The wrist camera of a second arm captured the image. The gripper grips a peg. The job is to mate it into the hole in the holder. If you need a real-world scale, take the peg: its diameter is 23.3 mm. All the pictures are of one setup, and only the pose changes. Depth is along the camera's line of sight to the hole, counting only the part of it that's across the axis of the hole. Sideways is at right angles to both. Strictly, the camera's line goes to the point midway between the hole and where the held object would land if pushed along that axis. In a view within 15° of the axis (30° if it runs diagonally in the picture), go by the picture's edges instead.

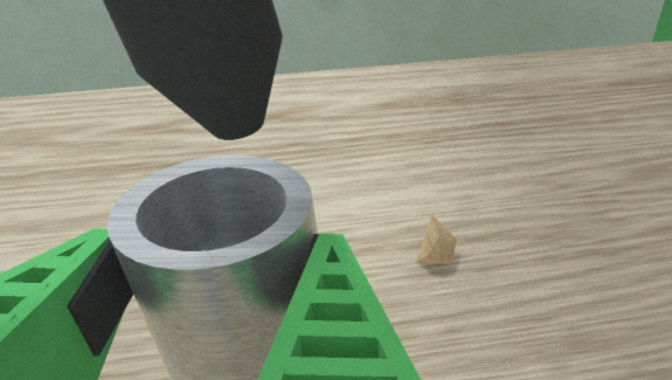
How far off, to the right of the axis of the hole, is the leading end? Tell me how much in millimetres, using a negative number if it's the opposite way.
8
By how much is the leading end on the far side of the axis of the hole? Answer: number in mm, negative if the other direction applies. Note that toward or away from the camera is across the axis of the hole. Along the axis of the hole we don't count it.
-3
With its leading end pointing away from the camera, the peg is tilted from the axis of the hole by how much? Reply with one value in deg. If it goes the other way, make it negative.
0
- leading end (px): (238, 126)
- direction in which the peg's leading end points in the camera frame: [0.09, 0.71, 0.70]

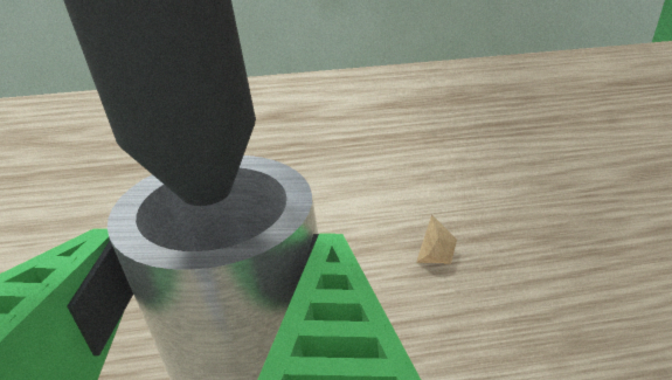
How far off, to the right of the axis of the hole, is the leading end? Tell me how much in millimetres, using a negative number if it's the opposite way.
0
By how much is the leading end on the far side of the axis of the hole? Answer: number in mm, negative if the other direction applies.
0
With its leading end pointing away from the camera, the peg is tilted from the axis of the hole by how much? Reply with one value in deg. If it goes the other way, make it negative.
0
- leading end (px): (206, 192)
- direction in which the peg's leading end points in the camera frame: [-0.02, 0.75, 0.66]

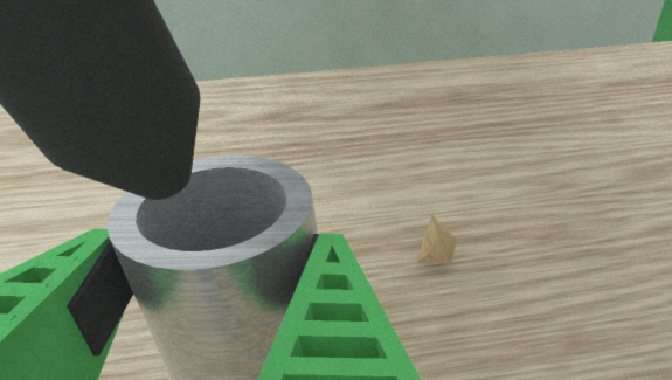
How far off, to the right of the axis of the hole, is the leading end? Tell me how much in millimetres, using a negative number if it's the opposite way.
-6
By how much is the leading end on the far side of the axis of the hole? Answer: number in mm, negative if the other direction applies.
-10
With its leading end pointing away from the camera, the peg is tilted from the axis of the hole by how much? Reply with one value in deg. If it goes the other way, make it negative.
12
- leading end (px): (164, 178)
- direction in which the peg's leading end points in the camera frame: [0.07, 0.54, 0.84]

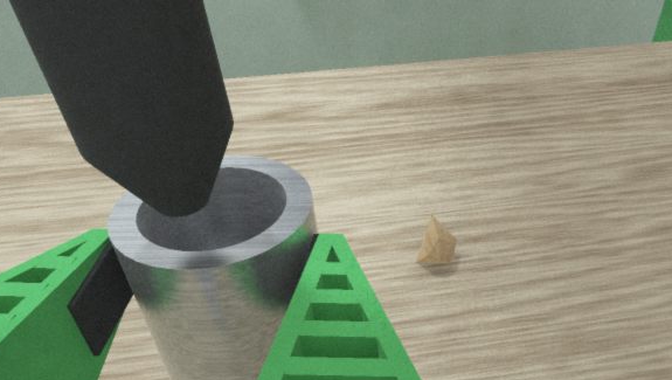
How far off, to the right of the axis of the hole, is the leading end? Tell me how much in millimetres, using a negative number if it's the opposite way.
-5
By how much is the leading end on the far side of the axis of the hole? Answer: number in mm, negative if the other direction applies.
-8
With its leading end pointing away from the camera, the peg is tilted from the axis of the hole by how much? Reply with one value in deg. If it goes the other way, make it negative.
3
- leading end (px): (182, 200)
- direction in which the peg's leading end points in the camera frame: [-0.02, 0.71, 0.71]

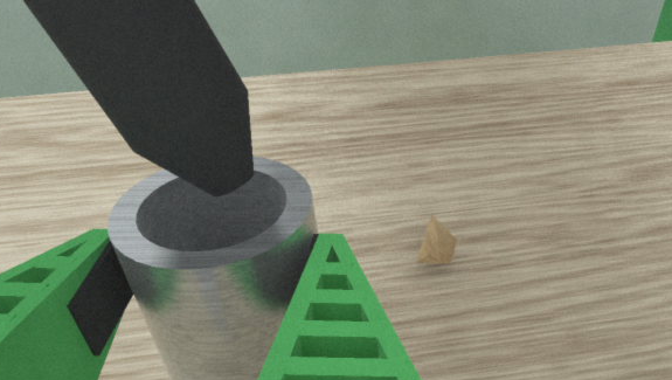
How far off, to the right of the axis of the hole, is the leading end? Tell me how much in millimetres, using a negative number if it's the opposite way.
5
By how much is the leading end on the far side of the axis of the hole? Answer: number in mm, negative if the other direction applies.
3
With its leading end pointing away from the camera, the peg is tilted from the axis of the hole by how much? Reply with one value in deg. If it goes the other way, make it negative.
-17
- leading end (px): (233, 184)
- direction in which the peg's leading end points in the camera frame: [0.38, 0.77, 0.51]

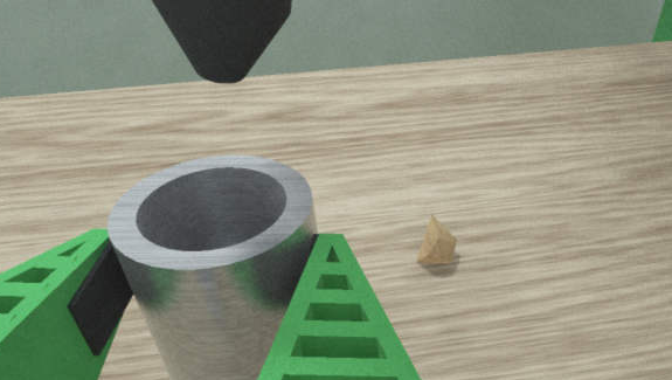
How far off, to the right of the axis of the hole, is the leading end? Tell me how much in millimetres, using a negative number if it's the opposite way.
7
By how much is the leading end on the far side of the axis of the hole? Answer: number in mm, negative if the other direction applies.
12
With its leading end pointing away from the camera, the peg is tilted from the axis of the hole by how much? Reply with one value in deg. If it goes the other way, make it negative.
8
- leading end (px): (220, 70)
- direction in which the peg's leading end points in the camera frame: [-0.26, 0.69, 0.68]

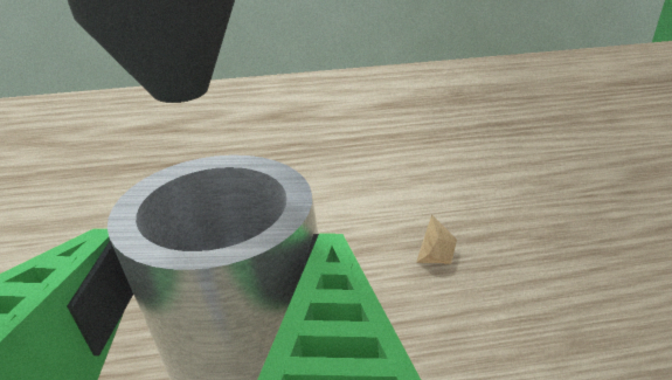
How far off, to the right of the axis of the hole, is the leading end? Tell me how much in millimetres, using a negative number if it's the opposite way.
0
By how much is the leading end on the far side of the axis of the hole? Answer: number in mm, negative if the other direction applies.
0
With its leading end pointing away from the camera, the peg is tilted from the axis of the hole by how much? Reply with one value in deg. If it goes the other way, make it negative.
0
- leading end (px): (180, 90)
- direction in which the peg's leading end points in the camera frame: [-0.02, 0.75, 0.66]

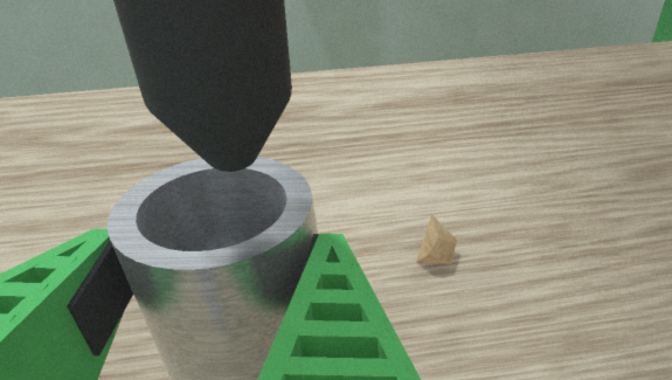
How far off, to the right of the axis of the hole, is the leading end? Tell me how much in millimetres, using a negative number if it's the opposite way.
5
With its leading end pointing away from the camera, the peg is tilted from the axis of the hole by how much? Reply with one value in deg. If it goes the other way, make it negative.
10
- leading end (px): (231, 155)
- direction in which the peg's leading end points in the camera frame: [-0.12, 0.63, 0.77]
